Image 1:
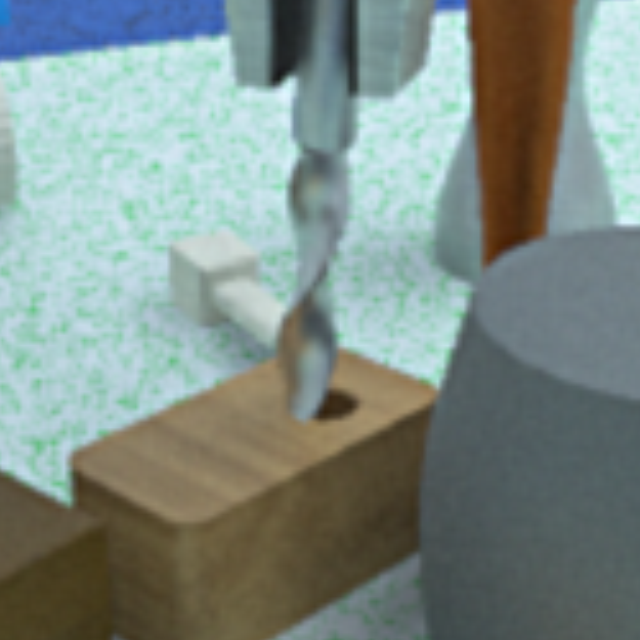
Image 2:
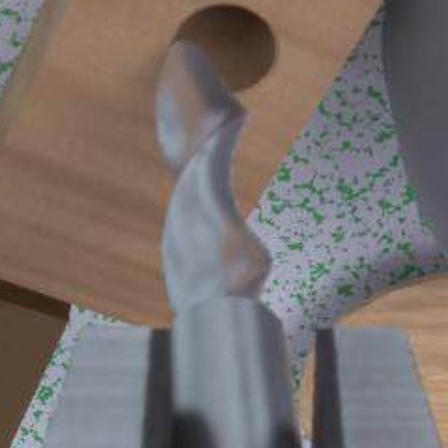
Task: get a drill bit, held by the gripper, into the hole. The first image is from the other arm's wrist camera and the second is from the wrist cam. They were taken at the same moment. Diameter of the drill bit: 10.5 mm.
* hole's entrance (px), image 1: (323, 403)
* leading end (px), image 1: (300, 407)
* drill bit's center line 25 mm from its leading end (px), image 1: (312, 269)
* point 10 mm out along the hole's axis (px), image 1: (323, 350)
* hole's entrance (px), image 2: (224, 52)
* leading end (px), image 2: (198, 76)
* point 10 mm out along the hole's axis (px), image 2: (223, 99)
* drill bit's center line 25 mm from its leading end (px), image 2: (211, 199)
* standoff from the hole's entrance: 0 mm
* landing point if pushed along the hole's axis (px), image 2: (199, 74)
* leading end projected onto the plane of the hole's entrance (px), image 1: (300, 409)
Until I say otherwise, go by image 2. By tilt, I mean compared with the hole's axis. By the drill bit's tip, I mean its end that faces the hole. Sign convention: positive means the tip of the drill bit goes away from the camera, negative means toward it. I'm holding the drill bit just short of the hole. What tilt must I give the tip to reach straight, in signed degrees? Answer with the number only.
-2
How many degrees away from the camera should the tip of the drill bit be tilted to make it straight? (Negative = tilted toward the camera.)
-2°
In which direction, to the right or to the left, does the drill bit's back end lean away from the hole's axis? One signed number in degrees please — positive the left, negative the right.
-4
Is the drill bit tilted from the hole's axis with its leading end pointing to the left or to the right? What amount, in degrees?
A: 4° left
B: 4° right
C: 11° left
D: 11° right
A
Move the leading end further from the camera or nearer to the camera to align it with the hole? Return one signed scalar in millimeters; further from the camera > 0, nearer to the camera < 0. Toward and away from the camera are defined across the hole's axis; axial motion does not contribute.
-3
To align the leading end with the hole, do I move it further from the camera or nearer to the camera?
nearer
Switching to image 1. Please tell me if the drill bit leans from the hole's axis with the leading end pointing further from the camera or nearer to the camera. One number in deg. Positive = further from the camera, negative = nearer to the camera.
-1
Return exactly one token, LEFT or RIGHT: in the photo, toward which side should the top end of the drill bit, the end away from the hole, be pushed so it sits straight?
LEFT
